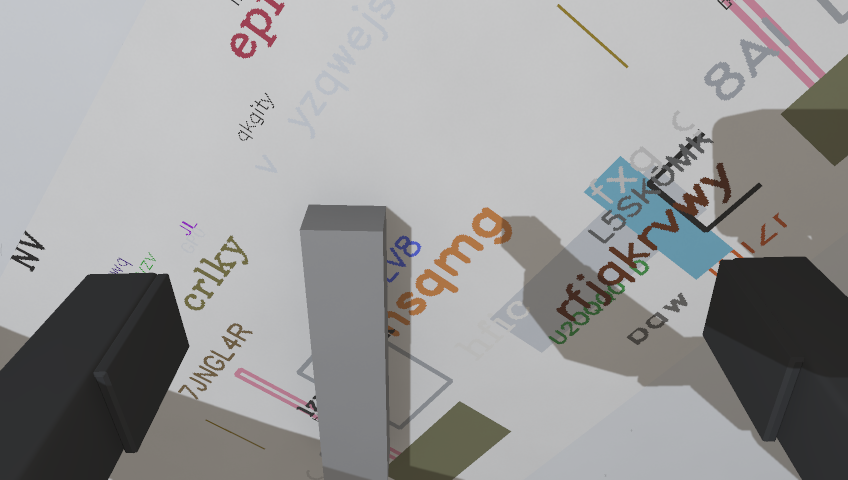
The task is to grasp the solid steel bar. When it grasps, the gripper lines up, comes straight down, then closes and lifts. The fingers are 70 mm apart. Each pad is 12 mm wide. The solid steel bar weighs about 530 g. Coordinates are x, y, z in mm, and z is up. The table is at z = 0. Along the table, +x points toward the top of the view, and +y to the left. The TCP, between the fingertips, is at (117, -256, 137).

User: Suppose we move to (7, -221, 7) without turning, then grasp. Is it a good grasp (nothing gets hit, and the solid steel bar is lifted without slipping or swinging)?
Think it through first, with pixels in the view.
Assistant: Open fingertips: (256, 330) and (432, 326)
Their height above the table: 7 mm
Way in: clear.
The fingers overlap it by 12 mm from their tips.
Width at the pads: 28 mm
Once gripped, the pads press on it head-on.
Weight: about 530 g
Center of mass: (352, 358), 13 mm horizontally from the middle of where it's gripped
The pads can hold that.
Answer: Yes

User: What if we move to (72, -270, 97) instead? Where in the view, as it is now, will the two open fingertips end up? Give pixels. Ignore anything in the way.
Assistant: (342, 361) and (658, 354)
